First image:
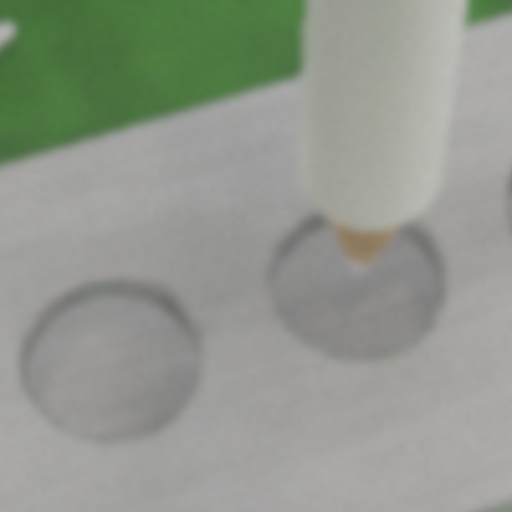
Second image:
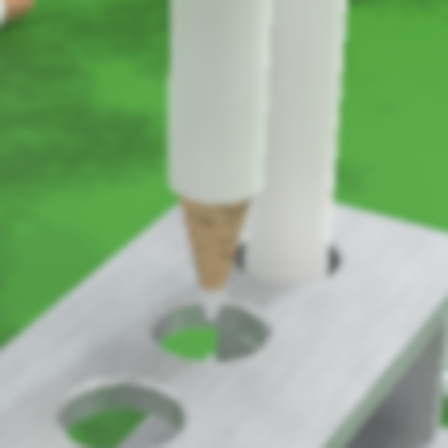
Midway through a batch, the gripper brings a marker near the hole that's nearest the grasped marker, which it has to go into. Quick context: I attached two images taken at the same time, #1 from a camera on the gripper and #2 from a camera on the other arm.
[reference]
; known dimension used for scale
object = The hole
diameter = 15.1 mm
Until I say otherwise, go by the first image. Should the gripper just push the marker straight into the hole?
Yes. It's lined up and straight, so guide it straight in.
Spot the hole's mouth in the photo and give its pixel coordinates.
(359, 277)
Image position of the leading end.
(359, 269)
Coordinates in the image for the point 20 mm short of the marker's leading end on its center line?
(370, 165)
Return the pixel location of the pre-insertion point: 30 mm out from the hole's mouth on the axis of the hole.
(374, 118)
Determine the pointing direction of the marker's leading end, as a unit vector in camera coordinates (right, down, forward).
[-0.07, 0.49, 0.87]
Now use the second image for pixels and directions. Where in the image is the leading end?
(211, 317)
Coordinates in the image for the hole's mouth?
(210, 328)
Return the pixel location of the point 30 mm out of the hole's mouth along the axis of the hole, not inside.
(217, 121)
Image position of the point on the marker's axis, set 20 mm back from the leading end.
(215, 181)
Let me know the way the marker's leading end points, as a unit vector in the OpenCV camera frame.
[-0.05, 0.86, 0.51]
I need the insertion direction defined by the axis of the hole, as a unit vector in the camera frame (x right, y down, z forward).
[-0.05, 0.86, 0.51]
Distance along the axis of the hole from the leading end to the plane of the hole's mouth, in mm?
2 mm
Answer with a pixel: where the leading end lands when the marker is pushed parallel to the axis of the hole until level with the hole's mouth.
(210, 328)
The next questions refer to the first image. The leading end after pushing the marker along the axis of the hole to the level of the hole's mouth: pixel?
(359, 277)
